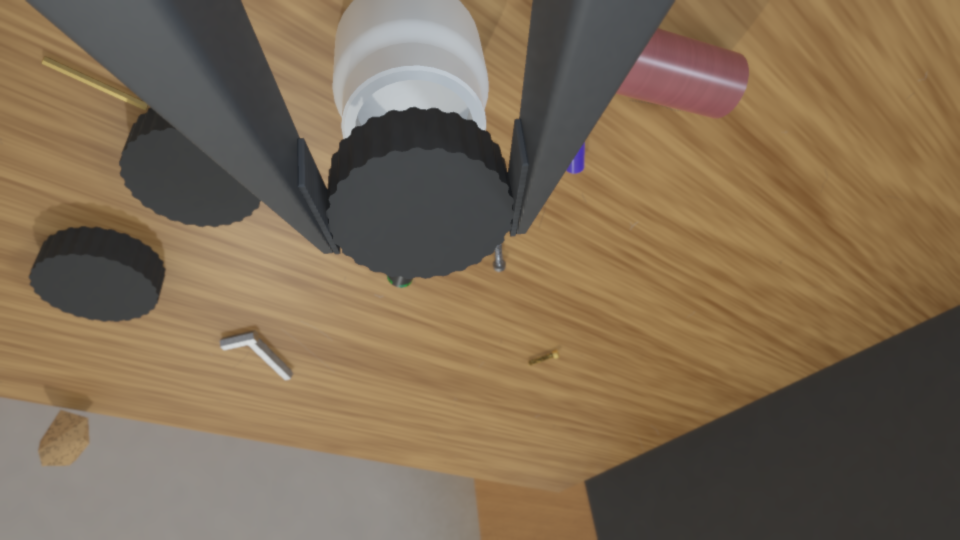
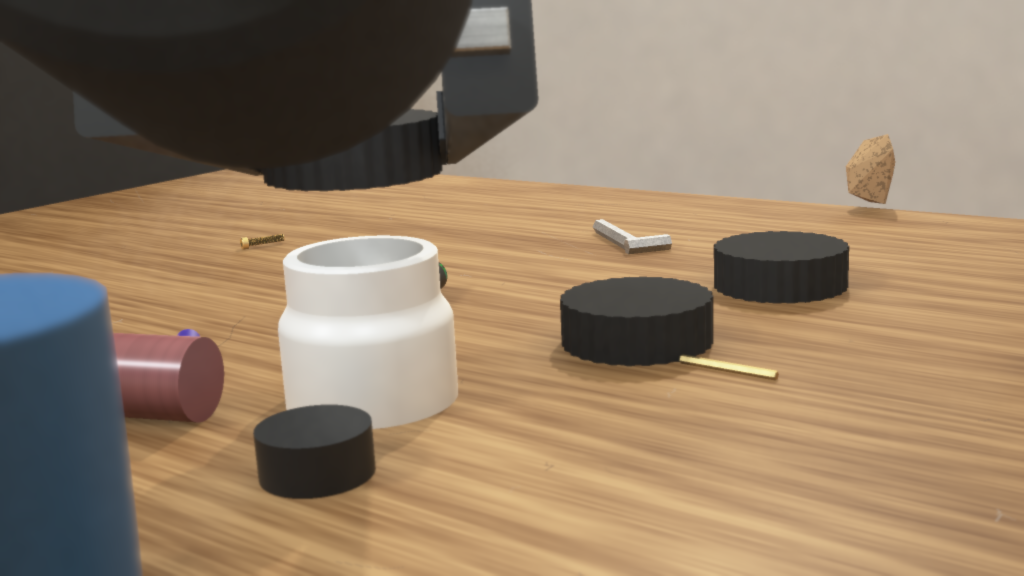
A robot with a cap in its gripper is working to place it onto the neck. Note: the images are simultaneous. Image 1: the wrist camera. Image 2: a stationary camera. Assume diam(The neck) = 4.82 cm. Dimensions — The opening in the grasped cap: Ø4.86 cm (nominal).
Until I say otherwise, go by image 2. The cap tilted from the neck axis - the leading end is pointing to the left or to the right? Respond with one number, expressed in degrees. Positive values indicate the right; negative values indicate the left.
0

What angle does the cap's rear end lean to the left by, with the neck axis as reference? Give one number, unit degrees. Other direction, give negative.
0
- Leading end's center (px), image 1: [419, 180]
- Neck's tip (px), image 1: [415, 131]
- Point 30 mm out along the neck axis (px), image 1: [420, 193]
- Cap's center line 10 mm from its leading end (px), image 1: [420, 203]
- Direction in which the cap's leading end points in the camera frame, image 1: [-0.12, -0.78, 0.62]
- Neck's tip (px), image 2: [360, 251]
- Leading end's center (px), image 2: [354, 175]
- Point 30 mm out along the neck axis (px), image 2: [352, 156]
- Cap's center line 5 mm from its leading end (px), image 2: [352, 159]
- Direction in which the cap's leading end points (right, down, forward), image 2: [0.05, 0.97, 0.26]
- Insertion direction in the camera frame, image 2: [0.05, 0.97, 0.26]
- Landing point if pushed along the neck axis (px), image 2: [360, 251]
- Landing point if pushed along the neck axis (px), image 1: [415, 131]
